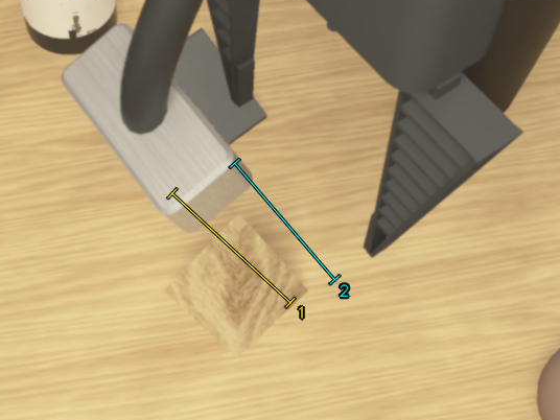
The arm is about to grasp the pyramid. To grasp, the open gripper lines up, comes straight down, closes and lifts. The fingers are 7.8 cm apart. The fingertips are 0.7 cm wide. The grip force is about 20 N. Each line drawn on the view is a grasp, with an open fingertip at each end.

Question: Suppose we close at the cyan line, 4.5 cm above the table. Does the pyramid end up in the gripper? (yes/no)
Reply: no
